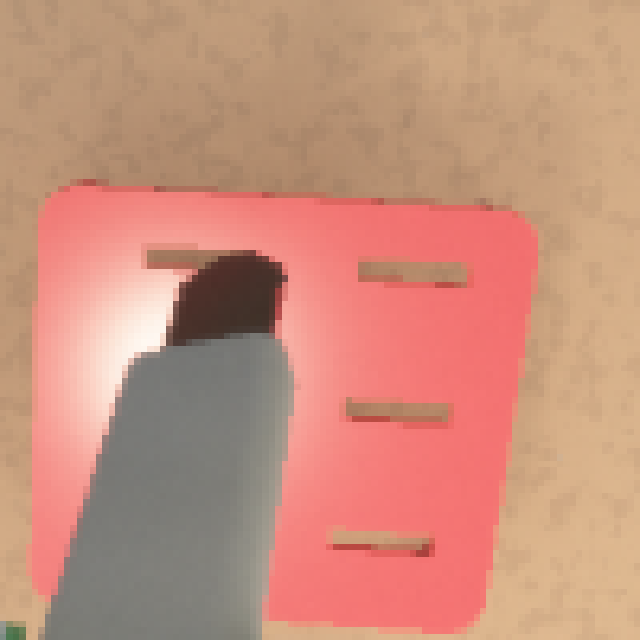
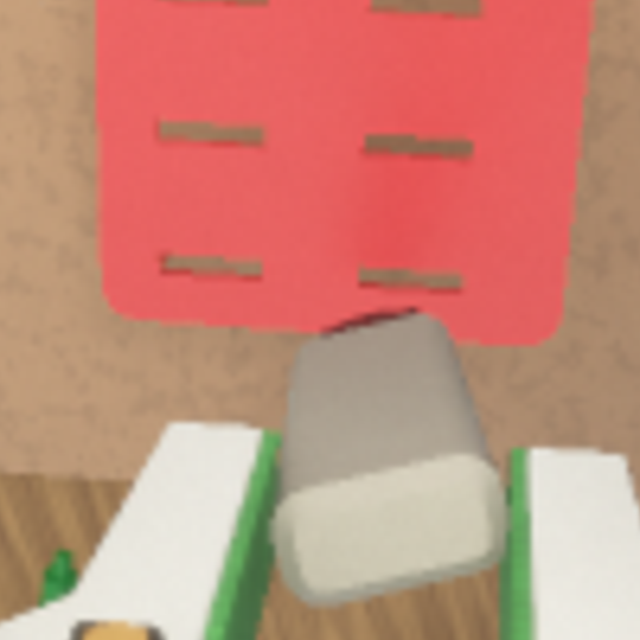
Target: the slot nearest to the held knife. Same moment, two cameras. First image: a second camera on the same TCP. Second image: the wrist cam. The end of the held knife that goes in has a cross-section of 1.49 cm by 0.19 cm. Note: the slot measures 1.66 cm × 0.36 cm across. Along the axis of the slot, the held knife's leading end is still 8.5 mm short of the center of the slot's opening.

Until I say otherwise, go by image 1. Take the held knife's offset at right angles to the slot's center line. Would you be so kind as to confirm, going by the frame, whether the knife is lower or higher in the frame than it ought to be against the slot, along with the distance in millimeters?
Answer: Higher, 2.7 mm

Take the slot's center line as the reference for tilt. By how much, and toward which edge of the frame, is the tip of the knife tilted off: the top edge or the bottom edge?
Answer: 11.5° toward the top edge

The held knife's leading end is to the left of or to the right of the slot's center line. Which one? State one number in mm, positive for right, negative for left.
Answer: 5.6

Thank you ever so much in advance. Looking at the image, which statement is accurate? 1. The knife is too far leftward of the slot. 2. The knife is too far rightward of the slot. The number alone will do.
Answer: 2

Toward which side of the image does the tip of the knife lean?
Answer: Right

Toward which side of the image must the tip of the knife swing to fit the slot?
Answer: Left

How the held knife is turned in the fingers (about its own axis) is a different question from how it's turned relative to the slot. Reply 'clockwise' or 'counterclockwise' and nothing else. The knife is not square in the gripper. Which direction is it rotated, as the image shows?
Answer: counterclockwise

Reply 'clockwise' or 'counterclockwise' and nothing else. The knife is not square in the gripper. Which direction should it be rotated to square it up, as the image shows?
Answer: clockwise

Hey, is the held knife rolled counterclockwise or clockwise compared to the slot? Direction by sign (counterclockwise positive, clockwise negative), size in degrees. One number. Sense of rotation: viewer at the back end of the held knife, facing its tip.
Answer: 16.0

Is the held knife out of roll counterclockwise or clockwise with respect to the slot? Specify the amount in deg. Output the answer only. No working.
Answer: 16.0° counterclockwise
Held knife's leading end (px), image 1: (238, 256)
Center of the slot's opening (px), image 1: (200, 260)
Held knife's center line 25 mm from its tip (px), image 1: (219, 337)
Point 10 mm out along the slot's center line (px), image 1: (198, 276)
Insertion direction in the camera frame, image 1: [0.08, -0.40, 0.91]
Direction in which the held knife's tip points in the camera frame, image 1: [0.16, -0.57, 0.80]
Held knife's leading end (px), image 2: (370, 316)
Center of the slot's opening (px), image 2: (410, 280)
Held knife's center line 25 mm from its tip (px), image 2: (373, 348)
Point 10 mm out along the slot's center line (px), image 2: (406, 304)
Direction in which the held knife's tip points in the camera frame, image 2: [-0.01, -0.21, 0.98]
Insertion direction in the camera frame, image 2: [0.08, -0.40, 0.91]
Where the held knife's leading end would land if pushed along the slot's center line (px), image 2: (374, 296)
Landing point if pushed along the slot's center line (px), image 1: (238, 242)
